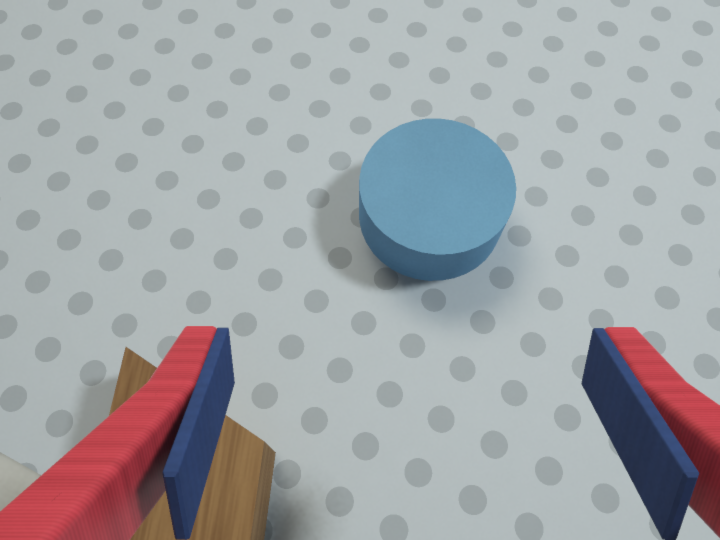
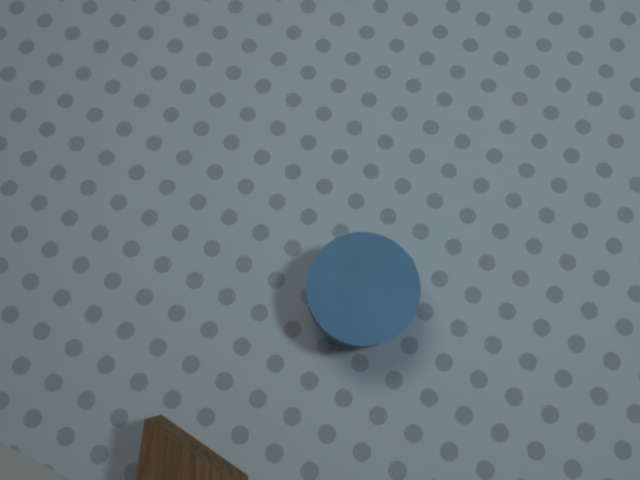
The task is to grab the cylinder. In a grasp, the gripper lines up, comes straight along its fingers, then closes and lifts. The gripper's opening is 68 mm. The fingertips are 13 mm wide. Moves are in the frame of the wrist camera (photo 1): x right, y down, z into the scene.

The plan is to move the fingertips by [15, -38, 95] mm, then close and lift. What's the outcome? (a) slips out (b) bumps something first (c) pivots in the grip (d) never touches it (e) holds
e

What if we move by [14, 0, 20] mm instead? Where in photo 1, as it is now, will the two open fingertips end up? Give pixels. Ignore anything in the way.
[313, 342] and [615, 343]

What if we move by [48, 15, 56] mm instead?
[443, 380] and [683, 381]

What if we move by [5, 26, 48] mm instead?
[288, 427] and [538, 427]
